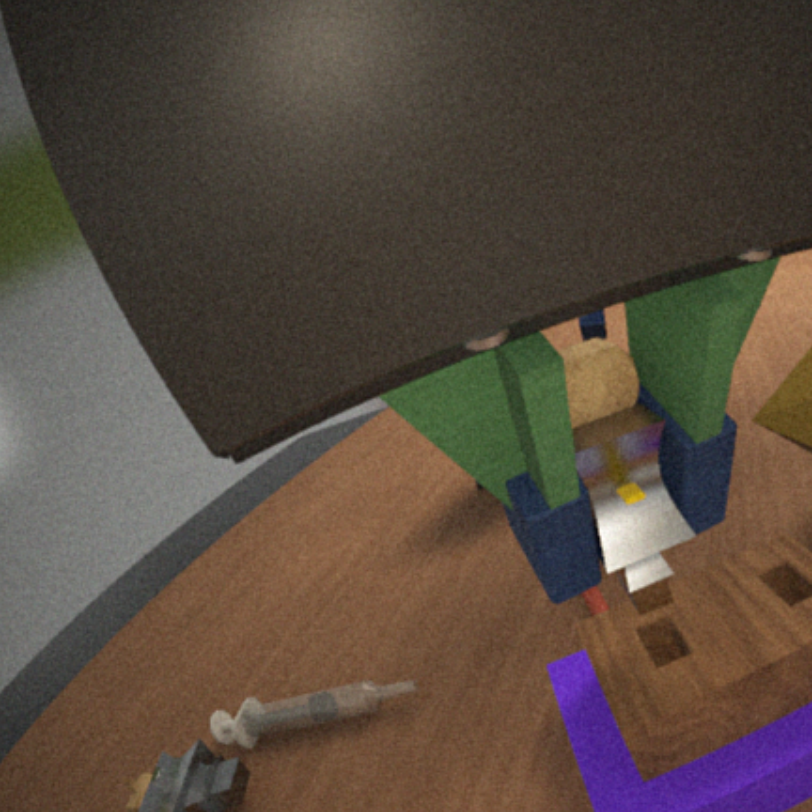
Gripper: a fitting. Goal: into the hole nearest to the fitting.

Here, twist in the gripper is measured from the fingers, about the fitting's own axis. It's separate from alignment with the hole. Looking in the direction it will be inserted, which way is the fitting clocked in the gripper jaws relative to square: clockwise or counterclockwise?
Clockwise
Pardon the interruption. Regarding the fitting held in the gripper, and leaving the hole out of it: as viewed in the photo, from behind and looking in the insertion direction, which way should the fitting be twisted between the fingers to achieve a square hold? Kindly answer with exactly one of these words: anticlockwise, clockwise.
anticlockwise
